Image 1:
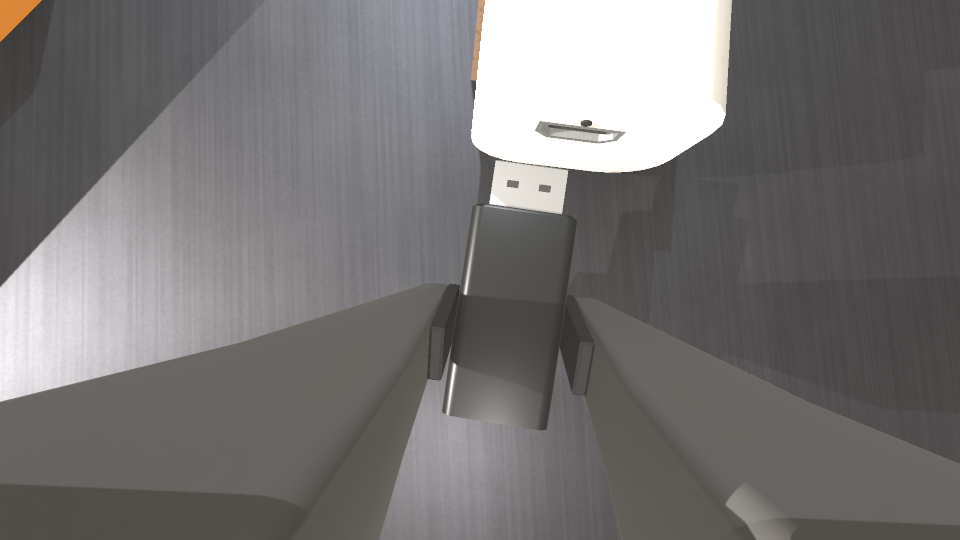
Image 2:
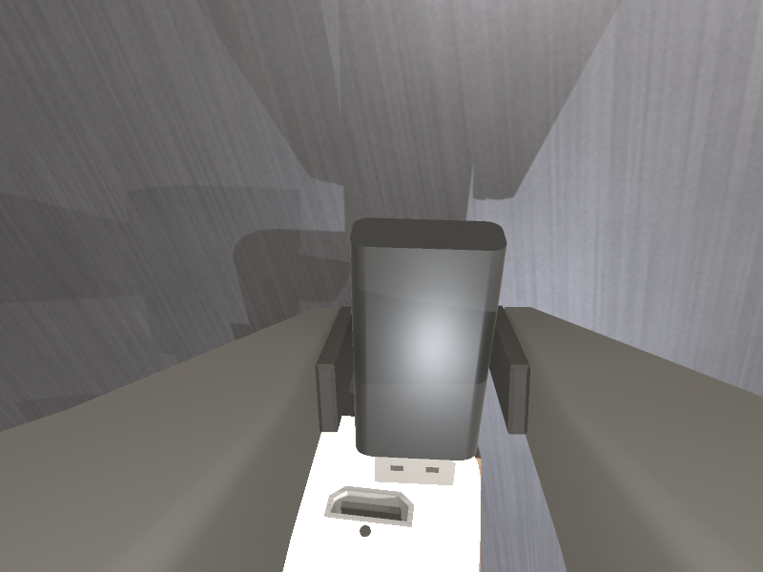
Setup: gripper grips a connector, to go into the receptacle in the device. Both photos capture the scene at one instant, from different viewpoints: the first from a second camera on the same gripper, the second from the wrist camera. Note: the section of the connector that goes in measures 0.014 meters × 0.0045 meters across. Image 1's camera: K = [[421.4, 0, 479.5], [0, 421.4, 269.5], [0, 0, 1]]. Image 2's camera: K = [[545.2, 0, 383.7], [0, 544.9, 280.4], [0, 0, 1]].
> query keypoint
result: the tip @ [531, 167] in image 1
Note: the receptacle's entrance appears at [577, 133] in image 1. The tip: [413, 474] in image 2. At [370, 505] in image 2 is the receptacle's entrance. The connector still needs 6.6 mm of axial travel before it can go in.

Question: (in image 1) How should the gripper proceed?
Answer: Swing the connector's back end 3° to the right and 3° toward the viewer, pivoting on its tip. Roll it 6° clockwise, as seen from its back end. Move the connector 8.4 mm to the right and 1.3 mm toward the viewer. Then guide it straight in.

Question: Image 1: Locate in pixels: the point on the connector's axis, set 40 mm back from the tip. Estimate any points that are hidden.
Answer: [501, 368]

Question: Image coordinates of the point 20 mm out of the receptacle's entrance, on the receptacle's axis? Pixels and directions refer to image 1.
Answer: [569, 236]

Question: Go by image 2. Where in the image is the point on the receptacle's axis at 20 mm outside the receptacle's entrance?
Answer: [362, 436]

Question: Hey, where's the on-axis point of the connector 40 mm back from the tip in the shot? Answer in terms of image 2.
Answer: [424, 291]

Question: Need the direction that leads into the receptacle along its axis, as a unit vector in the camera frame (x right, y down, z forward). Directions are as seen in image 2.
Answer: [0.05, 0.81, 0.59]

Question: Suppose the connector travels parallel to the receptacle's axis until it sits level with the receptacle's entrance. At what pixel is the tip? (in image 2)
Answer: [414, 495]

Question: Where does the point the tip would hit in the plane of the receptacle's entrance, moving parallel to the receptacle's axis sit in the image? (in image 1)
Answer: [534, 134]
